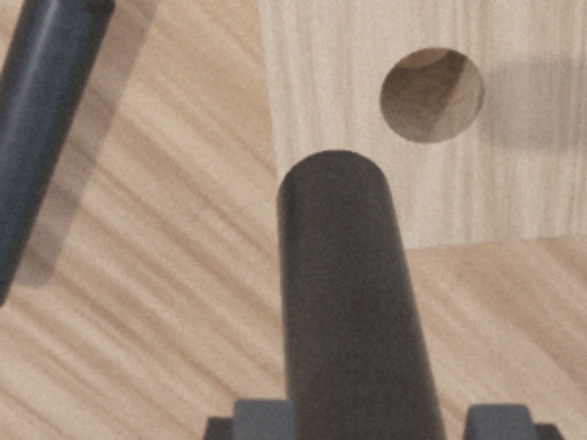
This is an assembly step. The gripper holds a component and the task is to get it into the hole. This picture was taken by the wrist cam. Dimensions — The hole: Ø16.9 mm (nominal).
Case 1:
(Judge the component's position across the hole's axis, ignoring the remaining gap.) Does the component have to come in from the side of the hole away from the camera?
No

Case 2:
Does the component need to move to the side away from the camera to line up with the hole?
Yes

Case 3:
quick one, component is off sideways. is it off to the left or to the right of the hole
to the left

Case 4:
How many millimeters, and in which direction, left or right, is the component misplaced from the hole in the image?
17 mm, left

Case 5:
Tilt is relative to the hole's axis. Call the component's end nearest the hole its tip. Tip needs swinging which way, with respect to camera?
Toward the camera.

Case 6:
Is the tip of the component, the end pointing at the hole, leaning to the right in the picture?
No

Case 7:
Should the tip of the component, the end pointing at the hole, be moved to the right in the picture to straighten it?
Yes
